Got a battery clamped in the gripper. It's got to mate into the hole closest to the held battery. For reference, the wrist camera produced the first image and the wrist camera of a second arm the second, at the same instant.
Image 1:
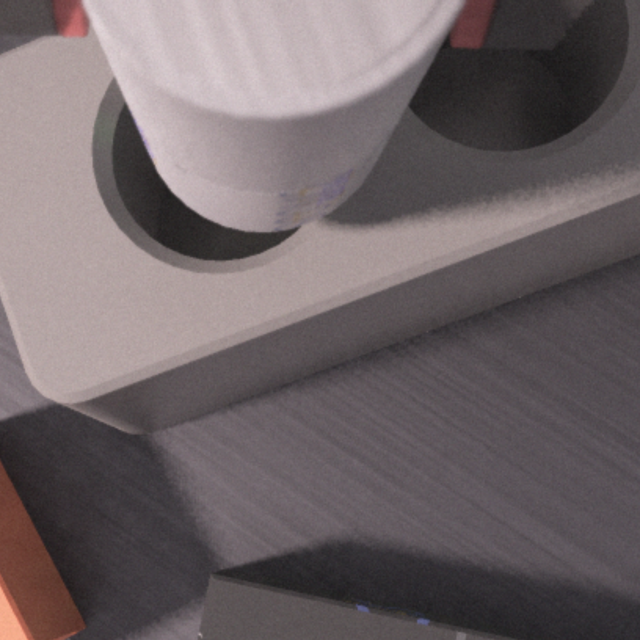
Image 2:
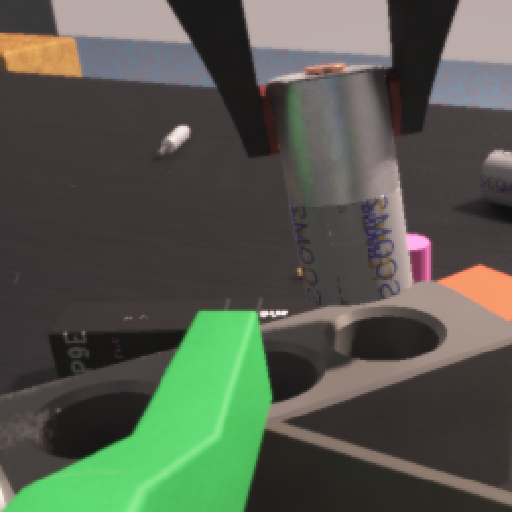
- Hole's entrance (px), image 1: (221, 142)
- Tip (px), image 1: (264, 107)
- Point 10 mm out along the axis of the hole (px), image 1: (210, 110)
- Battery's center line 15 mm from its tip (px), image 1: (266, 65)
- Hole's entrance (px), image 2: (385, 332)
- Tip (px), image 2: (359, 289)
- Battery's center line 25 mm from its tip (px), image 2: (343, 186)
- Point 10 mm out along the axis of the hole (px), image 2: (384, 295)
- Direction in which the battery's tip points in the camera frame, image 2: [0.11, 0.91, 0.41]
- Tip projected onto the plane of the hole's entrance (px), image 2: (361, 333)
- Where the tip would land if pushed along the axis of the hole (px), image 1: (272, 147)
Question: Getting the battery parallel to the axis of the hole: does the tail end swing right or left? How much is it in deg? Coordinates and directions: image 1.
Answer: 3° left
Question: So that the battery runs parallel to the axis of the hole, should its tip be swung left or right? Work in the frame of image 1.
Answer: Right
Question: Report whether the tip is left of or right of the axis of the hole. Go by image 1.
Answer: Right
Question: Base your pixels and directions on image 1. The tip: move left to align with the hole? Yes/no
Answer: Yes
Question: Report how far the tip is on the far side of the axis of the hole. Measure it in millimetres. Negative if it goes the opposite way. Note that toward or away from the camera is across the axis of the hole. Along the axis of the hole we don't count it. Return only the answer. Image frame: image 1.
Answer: -2.3
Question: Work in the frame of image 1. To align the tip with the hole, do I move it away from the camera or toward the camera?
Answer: Away
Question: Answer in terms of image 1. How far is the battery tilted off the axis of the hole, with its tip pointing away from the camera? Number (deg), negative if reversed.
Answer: 9
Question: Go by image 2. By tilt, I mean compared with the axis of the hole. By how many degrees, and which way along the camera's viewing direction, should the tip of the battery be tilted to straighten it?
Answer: 6° away from the camera
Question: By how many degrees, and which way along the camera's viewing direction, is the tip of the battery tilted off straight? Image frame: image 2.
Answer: 6° toward the camera
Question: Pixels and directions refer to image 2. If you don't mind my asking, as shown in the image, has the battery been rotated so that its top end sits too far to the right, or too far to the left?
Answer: Its top end sits 6° too far to the left.
